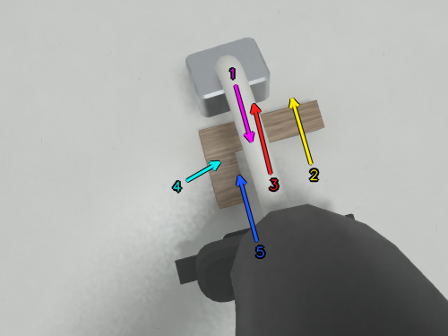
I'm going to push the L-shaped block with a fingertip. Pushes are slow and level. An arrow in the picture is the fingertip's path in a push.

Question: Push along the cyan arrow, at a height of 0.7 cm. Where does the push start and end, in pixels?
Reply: From (187, 180) to (218, 162)

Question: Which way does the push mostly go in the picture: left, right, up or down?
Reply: right

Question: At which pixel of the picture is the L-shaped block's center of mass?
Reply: (250, 144)

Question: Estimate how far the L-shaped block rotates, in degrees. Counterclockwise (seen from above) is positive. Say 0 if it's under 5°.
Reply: 0
